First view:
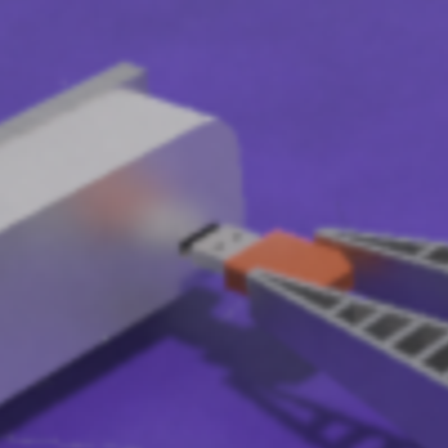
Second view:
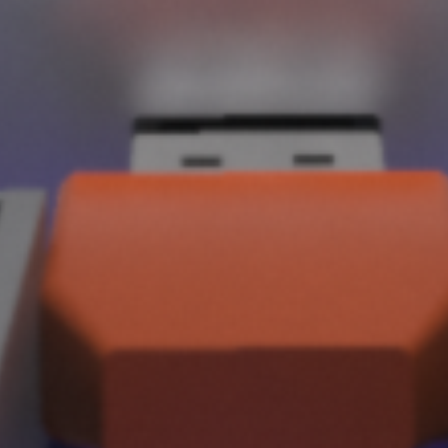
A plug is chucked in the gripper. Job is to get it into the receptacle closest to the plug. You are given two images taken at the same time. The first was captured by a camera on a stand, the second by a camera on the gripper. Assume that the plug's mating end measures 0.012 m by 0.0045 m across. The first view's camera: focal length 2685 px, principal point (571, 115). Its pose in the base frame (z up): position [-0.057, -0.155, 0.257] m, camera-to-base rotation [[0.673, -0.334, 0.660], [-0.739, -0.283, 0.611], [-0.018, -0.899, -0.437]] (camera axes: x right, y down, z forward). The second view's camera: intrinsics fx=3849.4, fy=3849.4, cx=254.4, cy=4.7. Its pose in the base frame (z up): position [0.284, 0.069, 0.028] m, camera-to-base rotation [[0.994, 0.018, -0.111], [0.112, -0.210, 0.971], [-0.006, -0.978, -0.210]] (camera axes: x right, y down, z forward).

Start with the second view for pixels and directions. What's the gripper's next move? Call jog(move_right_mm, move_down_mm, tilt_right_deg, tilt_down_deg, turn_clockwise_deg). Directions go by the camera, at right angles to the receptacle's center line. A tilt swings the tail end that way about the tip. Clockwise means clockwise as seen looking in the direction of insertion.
jog(0.0, 0.0, 0, 0, 0)

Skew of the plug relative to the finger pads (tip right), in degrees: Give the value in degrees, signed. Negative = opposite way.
0
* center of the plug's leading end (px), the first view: (209, 243)
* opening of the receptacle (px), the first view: (199, 240)
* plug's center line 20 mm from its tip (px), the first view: (278, 269)
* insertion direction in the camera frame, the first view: [-0.81, -0.24, 0.53]
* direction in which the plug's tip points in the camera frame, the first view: [-0.81, -0.24, 0.53]
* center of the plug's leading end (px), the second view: (257, 176)
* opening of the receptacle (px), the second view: (256, 161)
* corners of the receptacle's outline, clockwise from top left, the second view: (132, 115), (380, 114), (380, 206), (133, 208)
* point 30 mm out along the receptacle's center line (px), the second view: (257, 341)
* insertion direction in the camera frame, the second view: [0.00, -0.21, 0.98]
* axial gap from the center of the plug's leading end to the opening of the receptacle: 2.8 mm
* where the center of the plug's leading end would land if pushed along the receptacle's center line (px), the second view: (257, 162)
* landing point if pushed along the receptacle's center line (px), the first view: (199, 240)

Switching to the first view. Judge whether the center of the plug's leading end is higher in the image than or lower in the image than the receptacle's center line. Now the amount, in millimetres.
0.0 mm
